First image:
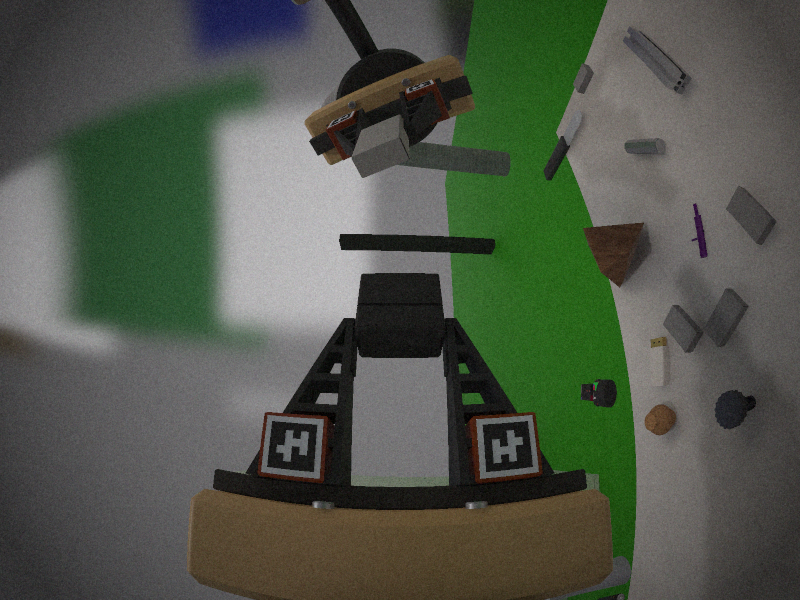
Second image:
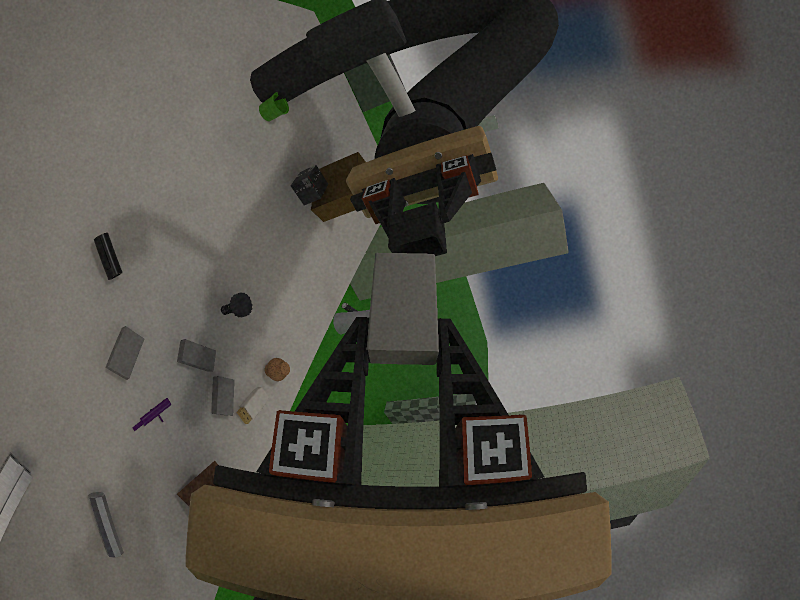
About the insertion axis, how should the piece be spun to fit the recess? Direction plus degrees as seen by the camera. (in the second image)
CCW 23°

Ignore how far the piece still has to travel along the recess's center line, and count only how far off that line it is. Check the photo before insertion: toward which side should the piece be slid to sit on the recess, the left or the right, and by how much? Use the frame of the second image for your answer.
The right, 5.4 mm

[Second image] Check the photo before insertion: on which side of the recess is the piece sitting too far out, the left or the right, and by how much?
The left, 5.4 mm

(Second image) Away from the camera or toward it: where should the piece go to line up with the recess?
Away from it
